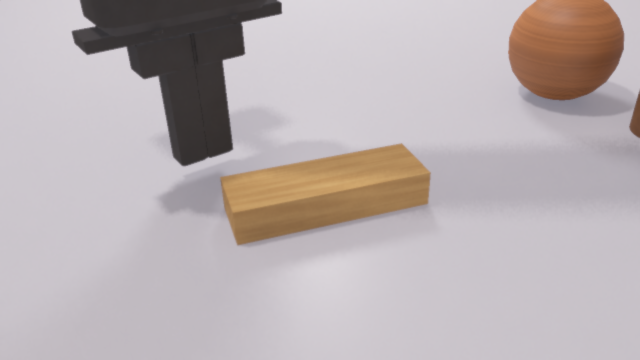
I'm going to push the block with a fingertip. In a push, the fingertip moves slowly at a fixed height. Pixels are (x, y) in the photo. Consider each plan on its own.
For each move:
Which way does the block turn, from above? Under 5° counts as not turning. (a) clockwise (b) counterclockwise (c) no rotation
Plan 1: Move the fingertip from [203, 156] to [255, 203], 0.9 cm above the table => b
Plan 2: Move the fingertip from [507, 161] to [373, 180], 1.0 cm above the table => c
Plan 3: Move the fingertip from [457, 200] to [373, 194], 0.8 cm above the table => b
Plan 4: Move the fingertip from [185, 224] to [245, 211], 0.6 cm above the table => c
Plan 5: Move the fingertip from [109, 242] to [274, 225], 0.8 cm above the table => b
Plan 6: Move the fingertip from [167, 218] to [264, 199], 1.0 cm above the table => c
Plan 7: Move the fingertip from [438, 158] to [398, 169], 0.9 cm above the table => c
